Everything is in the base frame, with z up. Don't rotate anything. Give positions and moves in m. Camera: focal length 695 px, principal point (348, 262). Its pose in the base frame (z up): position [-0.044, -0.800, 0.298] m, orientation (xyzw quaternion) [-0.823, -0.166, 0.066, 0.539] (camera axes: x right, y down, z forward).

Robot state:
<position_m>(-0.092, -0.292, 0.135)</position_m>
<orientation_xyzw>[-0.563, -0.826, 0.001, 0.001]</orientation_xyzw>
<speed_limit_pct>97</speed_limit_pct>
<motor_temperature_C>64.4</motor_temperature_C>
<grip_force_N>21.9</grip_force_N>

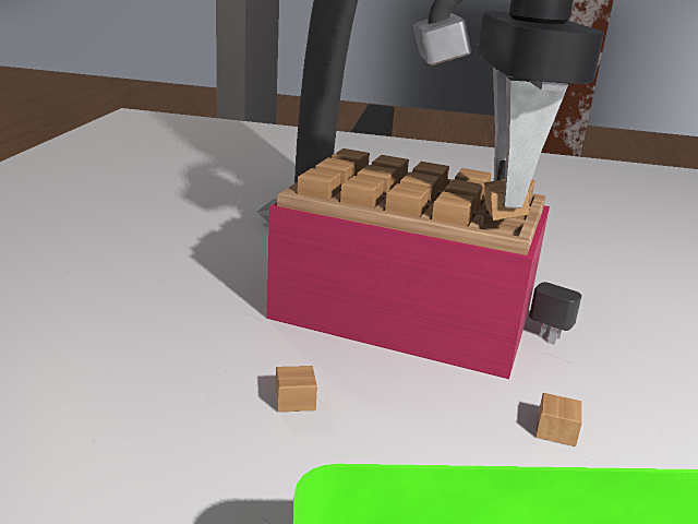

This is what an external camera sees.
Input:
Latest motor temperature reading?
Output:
64.4 C

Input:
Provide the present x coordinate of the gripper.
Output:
-0.092 m

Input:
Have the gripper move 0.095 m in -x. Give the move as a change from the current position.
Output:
(-0.095, 0.000, 0.000)
